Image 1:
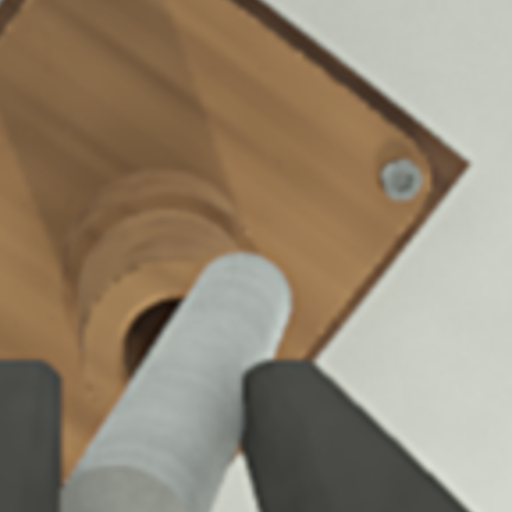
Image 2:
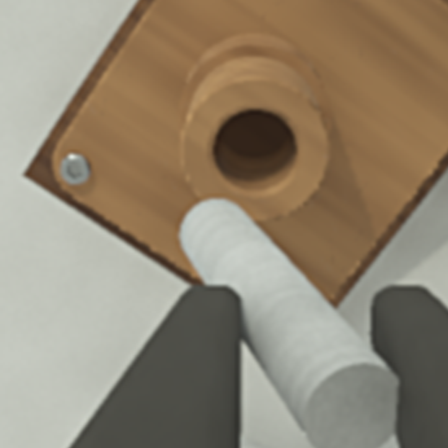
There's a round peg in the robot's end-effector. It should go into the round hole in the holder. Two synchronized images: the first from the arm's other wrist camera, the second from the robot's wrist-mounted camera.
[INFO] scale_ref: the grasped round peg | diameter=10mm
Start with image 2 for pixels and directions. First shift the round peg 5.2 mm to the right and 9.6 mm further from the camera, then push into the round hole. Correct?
No. That move goes the wrong way. Tilt the round peg's tail end 15° to the left, pivoting on its tip. Move the round peg 5.2 mm to the right and 9.6 mm nearer to the camera. Then slide it straight in.
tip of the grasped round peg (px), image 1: x=242, y=299
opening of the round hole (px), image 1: x=178, y=352
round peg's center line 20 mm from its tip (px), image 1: x=210, y=363
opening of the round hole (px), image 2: x=255, y=151
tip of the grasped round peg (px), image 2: x=215, y=233
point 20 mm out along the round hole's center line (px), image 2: x=256, y=187
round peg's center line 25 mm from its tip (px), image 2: x=264, y=296
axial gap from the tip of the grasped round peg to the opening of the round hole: 10.3 mm
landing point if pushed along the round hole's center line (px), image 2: x=217, y=212
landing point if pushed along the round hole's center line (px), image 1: x=231, y=272
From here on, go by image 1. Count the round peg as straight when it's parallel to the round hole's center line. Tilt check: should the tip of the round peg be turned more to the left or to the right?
left
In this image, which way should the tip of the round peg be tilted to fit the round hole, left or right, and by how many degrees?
Left, 15 degrees
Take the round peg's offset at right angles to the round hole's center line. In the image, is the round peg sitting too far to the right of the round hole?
Yes
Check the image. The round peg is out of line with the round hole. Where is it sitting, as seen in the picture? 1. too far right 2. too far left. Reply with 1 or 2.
1
